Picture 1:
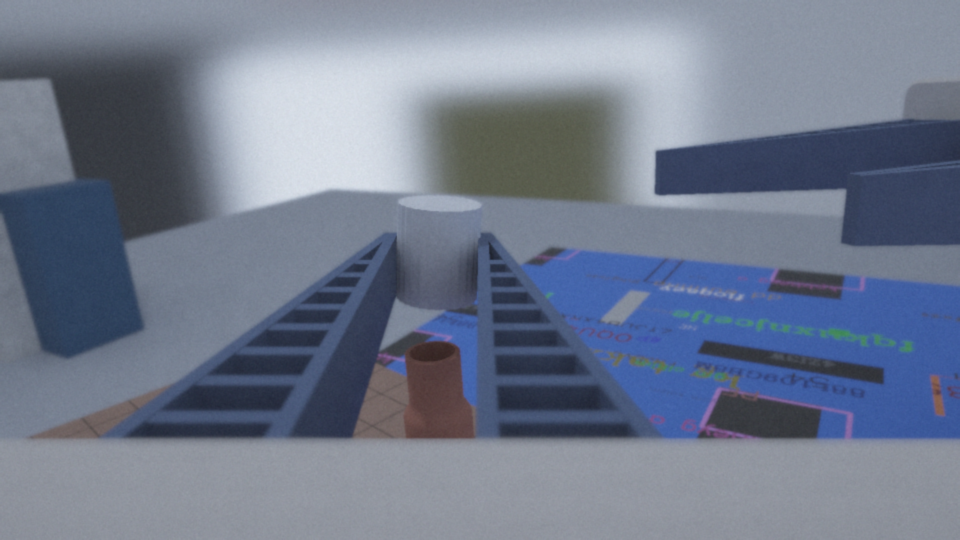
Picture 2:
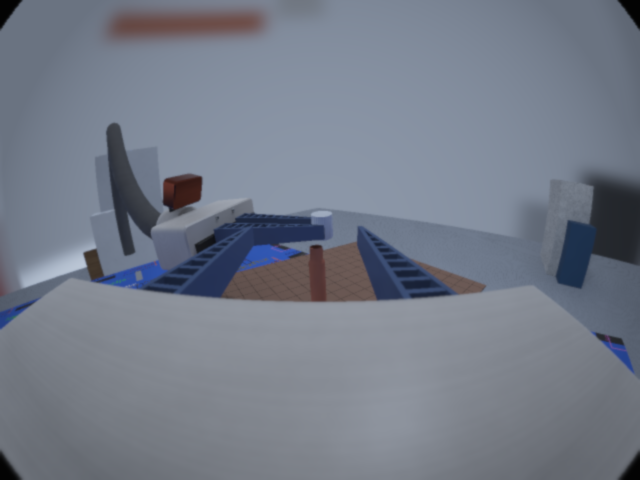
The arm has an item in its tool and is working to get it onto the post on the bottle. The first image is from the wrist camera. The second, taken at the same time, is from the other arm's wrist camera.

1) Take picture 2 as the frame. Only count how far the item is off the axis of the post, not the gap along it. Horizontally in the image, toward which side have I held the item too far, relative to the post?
The right.

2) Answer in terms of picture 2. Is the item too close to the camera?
Yes.

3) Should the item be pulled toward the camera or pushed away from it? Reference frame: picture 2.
pushed

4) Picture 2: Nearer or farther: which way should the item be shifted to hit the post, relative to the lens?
Farther

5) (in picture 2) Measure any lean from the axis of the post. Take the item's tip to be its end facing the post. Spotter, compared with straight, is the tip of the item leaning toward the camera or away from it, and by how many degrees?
Away from the camera, 7°

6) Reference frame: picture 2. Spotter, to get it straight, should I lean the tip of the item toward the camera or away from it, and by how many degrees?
Toward the camera, 7°
